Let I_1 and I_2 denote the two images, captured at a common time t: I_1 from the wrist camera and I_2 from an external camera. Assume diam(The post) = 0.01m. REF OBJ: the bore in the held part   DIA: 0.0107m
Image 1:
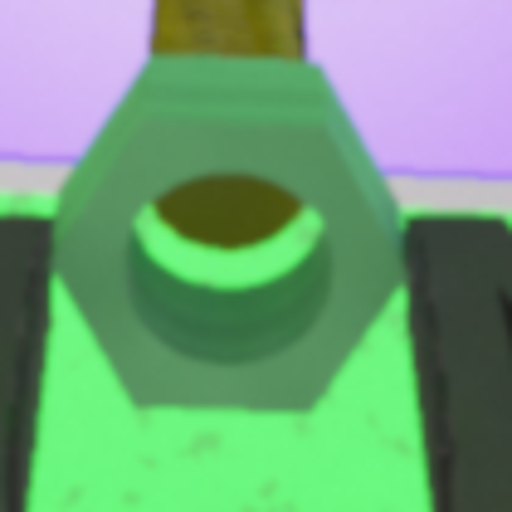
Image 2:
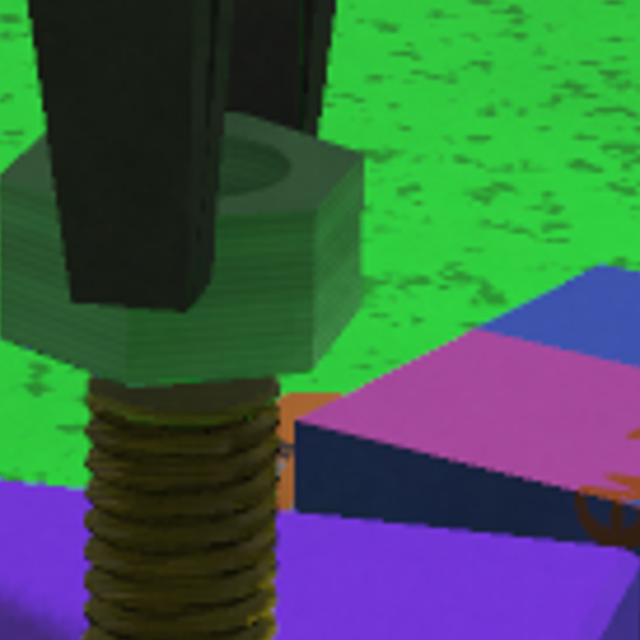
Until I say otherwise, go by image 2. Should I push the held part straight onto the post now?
Yes. It's lined up and straight, so guide it straight on.
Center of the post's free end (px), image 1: x=227, y=174
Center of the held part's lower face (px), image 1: x=228, y=194
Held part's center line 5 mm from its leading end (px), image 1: x=228, y=237
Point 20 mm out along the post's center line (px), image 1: x=227, y=360
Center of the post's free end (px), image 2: x=183, y=379
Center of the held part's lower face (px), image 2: x=180, y=327
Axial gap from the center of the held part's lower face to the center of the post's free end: 2.7 mm
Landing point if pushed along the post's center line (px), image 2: x=180, y=378
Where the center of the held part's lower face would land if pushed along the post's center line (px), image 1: x=228, y=172
